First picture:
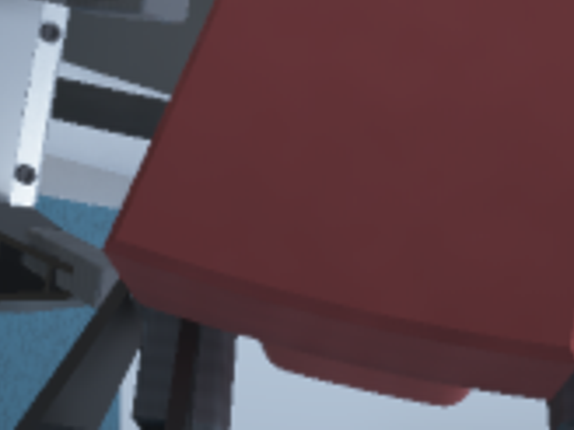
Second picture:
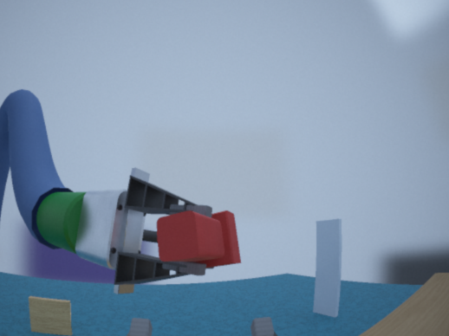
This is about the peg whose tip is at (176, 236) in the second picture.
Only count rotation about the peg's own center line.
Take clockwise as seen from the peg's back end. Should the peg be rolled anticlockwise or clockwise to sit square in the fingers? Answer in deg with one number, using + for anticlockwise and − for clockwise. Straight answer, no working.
14
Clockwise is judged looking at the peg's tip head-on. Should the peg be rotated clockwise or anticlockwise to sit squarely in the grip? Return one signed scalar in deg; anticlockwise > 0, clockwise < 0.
-14
